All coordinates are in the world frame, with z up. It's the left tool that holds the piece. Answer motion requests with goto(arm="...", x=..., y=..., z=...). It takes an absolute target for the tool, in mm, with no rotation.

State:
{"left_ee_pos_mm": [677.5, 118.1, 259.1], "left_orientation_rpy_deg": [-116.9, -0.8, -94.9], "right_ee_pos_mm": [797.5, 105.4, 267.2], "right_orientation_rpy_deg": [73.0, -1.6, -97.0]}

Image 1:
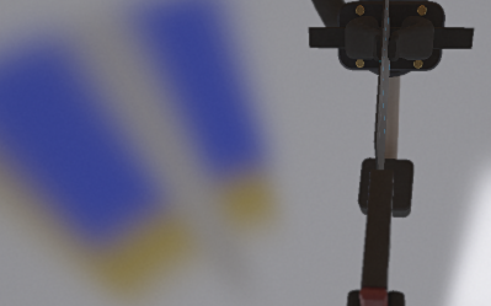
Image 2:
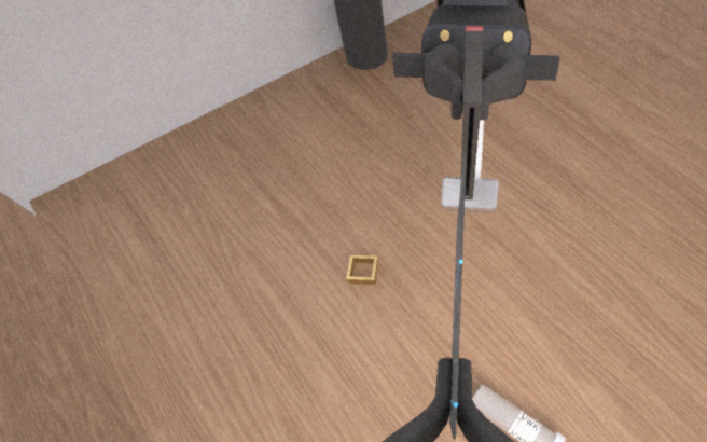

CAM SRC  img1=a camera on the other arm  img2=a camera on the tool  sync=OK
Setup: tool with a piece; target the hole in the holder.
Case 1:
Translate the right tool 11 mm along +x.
goto(arm="right", x=808.5, y=105.4, z=267.2)
